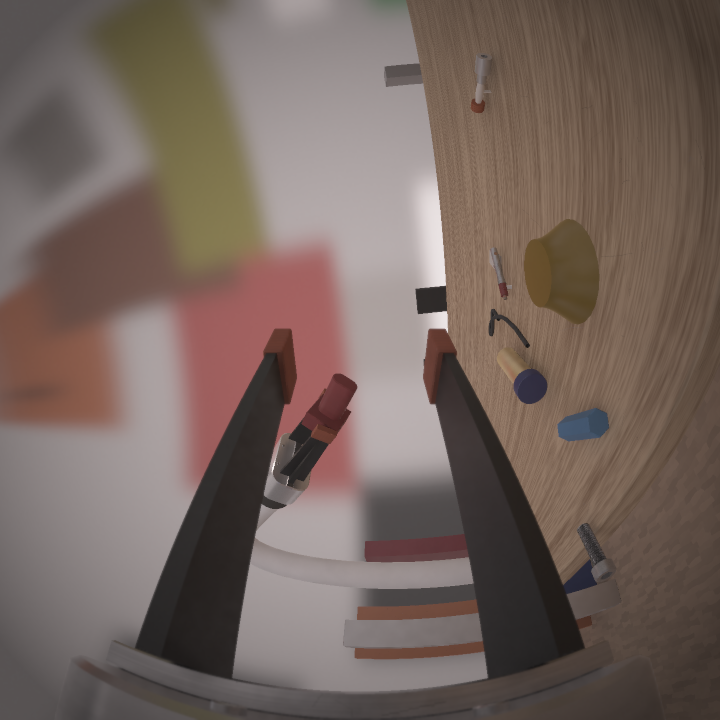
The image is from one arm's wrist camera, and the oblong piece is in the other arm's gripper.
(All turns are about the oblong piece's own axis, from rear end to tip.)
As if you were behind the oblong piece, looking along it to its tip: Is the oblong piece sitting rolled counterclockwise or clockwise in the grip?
counterclockwise

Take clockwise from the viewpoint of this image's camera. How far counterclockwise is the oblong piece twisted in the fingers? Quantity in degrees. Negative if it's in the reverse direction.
-21

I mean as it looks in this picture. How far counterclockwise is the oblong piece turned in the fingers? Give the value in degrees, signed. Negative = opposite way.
-21

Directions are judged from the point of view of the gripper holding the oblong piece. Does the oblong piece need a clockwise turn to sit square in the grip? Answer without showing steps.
yes

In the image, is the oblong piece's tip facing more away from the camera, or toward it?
toward
